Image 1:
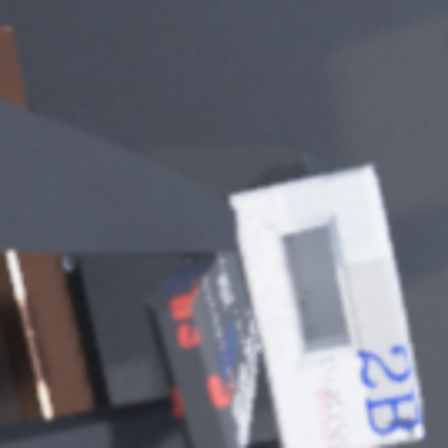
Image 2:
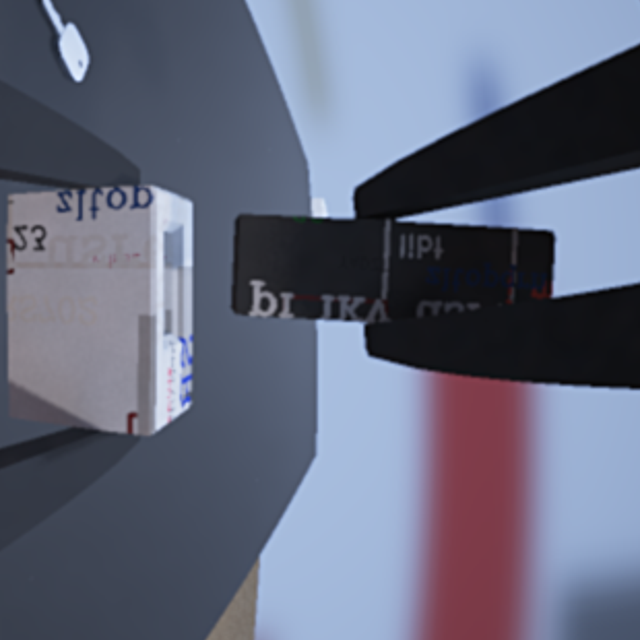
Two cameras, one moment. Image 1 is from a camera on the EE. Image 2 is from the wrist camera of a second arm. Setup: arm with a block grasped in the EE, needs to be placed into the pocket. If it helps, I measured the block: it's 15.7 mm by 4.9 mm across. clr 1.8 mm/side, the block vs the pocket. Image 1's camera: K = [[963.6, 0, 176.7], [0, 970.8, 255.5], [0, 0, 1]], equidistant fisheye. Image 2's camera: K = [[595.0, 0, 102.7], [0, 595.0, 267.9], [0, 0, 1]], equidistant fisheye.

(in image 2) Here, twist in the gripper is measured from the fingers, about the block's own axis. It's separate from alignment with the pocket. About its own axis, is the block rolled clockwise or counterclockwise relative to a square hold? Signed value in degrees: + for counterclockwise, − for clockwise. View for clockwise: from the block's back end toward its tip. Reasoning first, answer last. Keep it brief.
Across its tip, its midline runs from (231, 306) to (235, 220)
Square in the fingers, that would run from (230, 306) to (236, 222)
So it's rolled about 14° counterclockwise
Answer: +14
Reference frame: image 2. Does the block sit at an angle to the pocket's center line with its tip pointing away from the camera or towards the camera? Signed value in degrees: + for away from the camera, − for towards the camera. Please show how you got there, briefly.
If it were straight, the block would be seen about 77° from end-on
It's seen about 83° from end-on
Its back end leans 83 - 77 = 6° away from the camera, so its tip points towards the camera
Answer: -6
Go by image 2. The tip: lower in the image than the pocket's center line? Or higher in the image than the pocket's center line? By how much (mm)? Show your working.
Tip at (233, 263), pocket at (173, 283)
Gap along the axis ≈ 13.6 mm
Pushed straight in, it lands at (154, 263)
Its miss has a component of 20.0 px up in the image
Scale that way ≈ 5.73 px/mm
Offset = 20.0 / 5.73 = 3.5 mm
Answer: higher, 3.5 mm
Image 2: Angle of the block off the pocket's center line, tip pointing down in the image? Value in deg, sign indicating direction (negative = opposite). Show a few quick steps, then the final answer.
Tip at (233, 263)
50 mm back along its center line: (535, 279)
If it were straight, that would be at (545, 263)
The difference has a component of 16.0 px down in the image
At about 6.54 px/mm, that's 16.0 / 6.54 = 2.4 mm
Its back end leans asin(2.4 / 50) = 3° that way, so its tip points up in the image
Answer: -3
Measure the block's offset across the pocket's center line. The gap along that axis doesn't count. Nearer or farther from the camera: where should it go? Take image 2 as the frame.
farther
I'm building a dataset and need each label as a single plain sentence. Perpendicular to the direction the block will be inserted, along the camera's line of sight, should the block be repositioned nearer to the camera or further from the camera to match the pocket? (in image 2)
It should be repositioned further from the camera.
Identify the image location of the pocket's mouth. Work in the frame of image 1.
(312, 291)
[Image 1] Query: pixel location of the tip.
(228, 293)
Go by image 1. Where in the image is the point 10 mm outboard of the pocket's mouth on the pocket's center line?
(307, 300)
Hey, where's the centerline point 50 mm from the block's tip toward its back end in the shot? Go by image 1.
(196, 376)
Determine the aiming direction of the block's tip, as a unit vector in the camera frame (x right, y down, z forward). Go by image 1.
[0.11, -0.11, 0.99]
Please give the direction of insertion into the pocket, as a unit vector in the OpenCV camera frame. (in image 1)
[0.22, -0.08, 0.97]
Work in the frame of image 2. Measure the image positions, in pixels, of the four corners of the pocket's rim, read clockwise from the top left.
(166, 229), (180, 232), (180, 334), (165, 339)
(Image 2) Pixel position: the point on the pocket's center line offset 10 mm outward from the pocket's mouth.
(227, 284)
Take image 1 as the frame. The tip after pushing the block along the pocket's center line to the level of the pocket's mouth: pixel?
(243, 282)
